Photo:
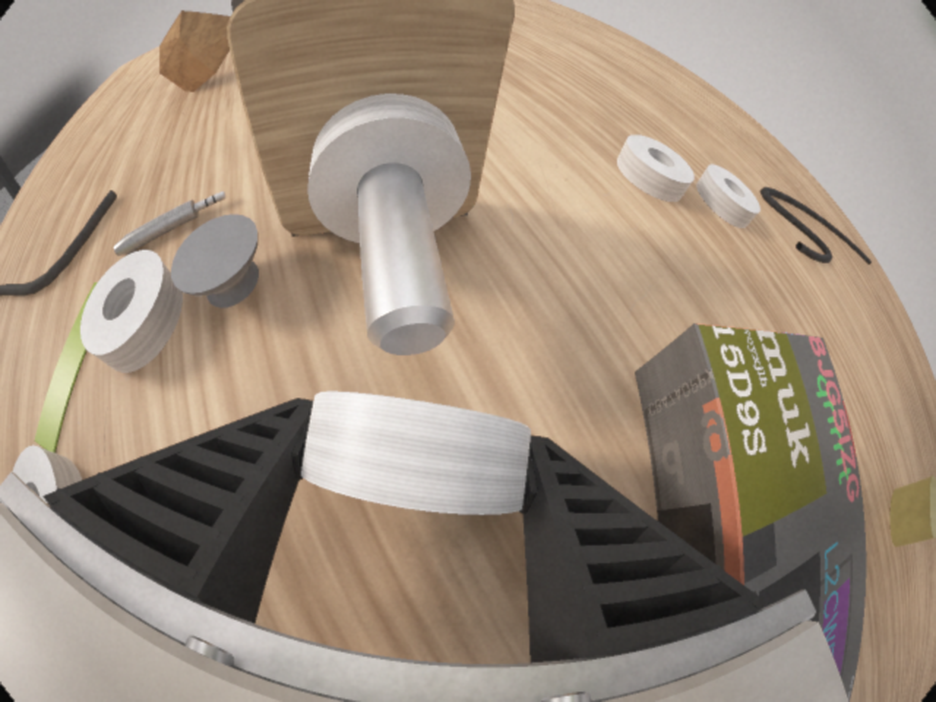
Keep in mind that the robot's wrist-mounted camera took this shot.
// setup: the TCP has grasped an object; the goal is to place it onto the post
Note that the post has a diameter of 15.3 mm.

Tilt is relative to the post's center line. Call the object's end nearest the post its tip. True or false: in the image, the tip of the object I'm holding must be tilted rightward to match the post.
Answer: False
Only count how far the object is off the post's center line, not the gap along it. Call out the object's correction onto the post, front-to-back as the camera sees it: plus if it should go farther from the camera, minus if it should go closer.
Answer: -8.4 mm
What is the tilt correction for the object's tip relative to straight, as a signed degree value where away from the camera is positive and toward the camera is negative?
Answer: +9°
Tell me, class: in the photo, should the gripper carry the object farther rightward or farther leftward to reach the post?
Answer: It should carry it farther rightward.
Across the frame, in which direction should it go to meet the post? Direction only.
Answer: right
